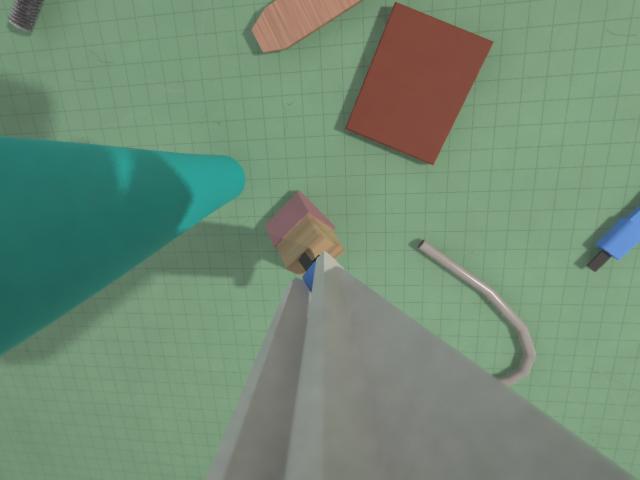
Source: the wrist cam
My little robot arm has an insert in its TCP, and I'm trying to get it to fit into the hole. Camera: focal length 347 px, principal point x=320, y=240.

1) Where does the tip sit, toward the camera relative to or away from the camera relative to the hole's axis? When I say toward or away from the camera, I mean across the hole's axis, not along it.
Toward
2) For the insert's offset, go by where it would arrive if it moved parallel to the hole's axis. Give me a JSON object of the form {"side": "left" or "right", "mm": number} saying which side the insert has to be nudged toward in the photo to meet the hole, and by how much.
{"side": "right", "mm": 4.1}
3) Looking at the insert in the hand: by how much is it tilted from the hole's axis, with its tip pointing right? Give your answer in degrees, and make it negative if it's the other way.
-8.3
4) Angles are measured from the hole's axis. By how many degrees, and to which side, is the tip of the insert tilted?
8.3° to the left
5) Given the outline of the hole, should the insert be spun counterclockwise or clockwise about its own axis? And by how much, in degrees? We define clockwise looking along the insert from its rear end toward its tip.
Can't tell exactly from this view: probably between 18.0 deg clockwise and 18.0 deg counterclockwise. A closer look or another angle would help.
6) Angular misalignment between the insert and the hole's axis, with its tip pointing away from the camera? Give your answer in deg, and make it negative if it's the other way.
+2.4
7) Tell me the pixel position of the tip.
x=302, y=256
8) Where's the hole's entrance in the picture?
x=316, y=259
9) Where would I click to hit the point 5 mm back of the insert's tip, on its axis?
x=309, y=264
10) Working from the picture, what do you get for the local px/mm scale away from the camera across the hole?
1.6
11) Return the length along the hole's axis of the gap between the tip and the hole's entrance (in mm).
1.1 mm
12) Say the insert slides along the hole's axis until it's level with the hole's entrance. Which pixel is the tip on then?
x=301, y=254
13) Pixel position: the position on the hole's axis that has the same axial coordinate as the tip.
x=317, y=261
